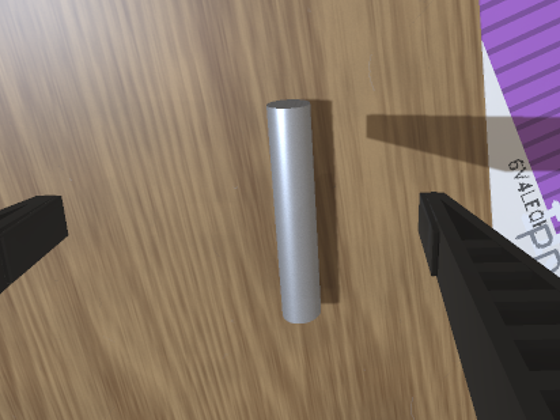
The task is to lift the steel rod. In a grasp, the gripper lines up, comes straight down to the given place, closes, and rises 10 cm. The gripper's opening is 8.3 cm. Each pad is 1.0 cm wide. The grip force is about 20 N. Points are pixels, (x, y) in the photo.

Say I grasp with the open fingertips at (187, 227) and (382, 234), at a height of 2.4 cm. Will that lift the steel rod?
No
